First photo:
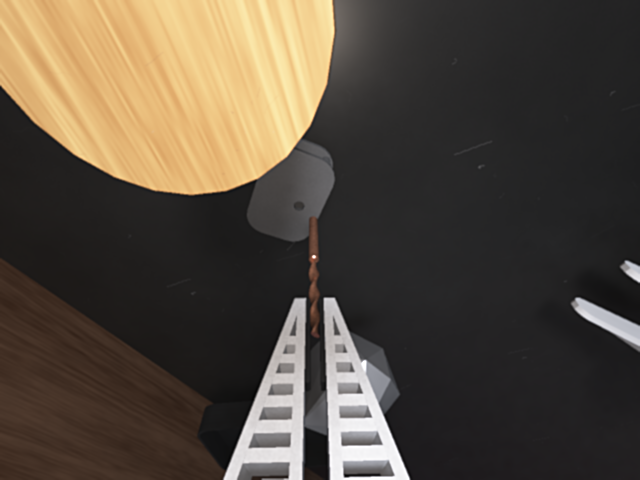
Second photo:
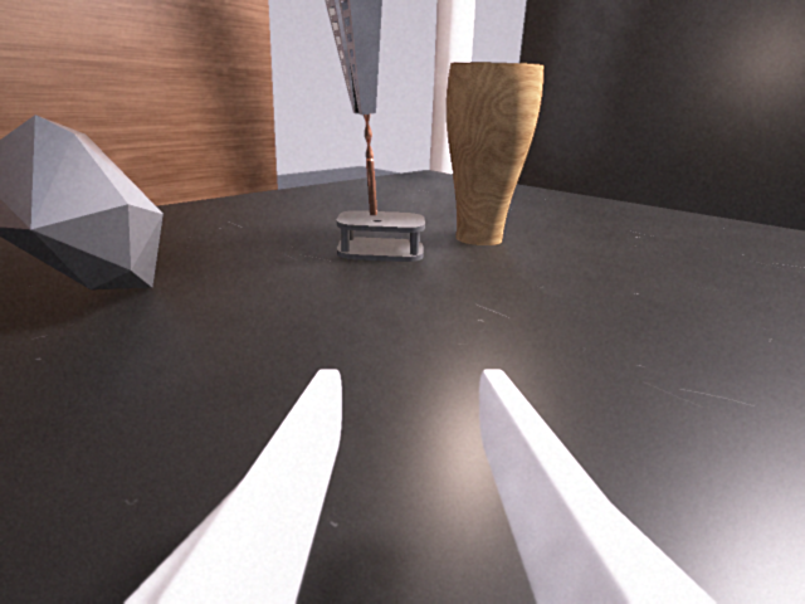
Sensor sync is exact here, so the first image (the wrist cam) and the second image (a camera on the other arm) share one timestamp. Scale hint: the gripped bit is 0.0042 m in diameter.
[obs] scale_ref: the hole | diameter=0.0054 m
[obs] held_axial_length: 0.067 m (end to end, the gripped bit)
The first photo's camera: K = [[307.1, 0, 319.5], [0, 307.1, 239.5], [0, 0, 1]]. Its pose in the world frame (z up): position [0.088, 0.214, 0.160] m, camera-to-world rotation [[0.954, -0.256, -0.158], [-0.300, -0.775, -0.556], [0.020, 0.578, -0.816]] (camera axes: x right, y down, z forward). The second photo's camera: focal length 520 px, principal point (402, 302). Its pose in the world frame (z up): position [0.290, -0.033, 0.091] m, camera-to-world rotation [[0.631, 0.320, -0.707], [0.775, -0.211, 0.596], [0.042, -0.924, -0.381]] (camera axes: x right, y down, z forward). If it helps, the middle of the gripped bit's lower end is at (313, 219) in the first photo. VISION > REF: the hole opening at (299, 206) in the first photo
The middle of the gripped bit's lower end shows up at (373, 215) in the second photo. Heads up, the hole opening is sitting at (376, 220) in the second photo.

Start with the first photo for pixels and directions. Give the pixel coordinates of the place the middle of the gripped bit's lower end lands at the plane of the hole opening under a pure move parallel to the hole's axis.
(313, 214)
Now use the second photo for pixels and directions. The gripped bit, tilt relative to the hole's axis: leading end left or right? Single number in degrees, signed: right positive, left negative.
5
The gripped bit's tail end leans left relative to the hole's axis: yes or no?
yes
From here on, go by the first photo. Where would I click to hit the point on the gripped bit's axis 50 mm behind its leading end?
(314, 296)
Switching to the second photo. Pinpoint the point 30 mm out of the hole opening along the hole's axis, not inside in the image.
(378, 166)
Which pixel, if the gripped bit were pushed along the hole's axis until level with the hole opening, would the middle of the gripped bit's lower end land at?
(373, 224)
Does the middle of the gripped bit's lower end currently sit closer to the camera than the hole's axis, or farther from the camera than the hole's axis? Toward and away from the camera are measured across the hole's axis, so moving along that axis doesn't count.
closer
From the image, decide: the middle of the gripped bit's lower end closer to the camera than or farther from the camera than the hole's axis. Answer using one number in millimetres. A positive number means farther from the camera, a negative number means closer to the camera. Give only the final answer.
-8.3
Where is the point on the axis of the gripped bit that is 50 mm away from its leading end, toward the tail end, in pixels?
(367, 119)
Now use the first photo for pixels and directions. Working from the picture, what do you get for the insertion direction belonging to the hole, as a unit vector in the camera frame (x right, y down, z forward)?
[-0.02, -0.58, 0.82]
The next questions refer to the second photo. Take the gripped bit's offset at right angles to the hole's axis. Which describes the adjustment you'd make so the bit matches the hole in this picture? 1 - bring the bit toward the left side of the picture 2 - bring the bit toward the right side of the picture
2
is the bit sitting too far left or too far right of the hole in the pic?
too far left
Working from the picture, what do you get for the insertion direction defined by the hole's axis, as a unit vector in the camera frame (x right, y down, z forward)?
[-0.04, 0.92, 0.38]
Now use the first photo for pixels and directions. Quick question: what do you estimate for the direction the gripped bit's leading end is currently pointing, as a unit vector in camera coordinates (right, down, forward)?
[-0.03, -0.65, 0.76]
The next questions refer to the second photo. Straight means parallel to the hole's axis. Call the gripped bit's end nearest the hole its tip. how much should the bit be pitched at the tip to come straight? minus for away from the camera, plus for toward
+2°
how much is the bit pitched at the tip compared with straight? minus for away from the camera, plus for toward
-2°
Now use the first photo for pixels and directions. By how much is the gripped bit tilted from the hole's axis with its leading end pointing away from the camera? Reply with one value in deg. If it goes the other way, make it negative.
-5
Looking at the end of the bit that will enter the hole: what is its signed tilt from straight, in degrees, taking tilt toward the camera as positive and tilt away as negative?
5°
